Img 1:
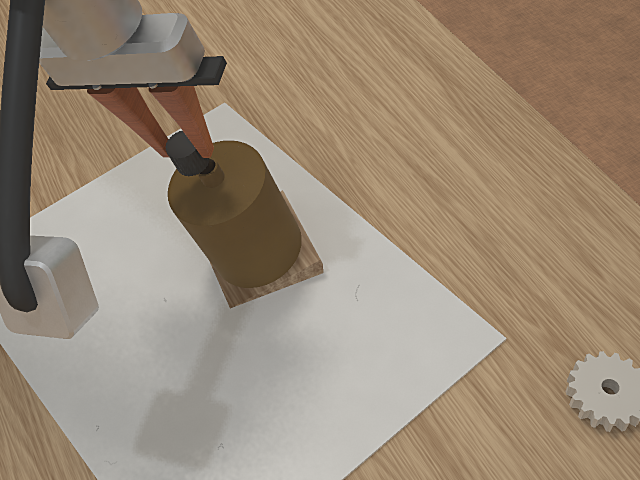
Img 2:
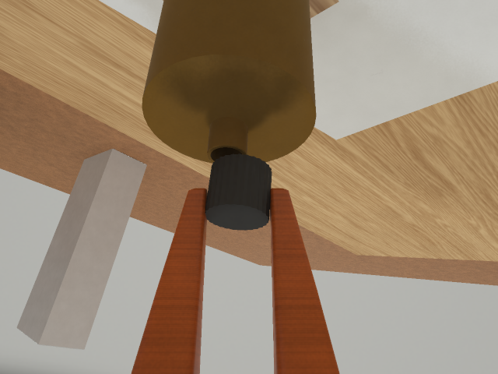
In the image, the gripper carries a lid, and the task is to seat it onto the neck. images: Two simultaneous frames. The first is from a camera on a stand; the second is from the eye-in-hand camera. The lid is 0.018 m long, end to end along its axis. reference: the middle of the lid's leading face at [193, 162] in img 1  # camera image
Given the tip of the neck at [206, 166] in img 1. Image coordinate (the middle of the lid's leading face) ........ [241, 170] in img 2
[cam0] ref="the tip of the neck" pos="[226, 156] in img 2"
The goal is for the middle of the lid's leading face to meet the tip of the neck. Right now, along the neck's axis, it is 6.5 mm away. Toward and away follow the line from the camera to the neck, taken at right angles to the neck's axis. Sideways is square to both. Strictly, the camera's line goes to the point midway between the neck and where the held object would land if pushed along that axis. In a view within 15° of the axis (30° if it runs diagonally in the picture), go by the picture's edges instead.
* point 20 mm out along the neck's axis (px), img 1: [193, 146]
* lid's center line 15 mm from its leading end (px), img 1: [183, 146]
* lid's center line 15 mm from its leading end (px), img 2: [237, 210]
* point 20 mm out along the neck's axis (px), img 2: [223, 208]
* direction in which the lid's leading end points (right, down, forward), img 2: [0.08, -0.88, 0.47]
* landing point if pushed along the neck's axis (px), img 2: [242, 154]
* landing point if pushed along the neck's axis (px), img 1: [197, 168]
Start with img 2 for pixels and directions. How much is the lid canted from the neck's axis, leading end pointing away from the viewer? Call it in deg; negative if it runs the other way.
0
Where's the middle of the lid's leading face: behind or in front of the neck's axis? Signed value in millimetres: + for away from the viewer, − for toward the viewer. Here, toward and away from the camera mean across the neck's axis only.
-2.0
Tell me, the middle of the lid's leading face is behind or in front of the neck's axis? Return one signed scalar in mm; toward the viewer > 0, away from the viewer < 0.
2.0
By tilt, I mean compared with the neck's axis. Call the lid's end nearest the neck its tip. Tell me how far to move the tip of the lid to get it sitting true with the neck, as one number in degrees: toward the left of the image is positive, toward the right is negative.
3°
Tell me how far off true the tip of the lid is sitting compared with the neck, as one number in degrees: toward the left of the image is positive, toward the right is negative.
-3°
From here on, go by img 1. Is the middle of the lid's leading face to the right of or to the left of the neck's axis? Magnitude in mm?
left, 5.1 mm
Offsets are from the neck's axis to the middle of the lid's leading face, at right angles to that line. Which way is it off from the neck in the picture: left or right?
Left
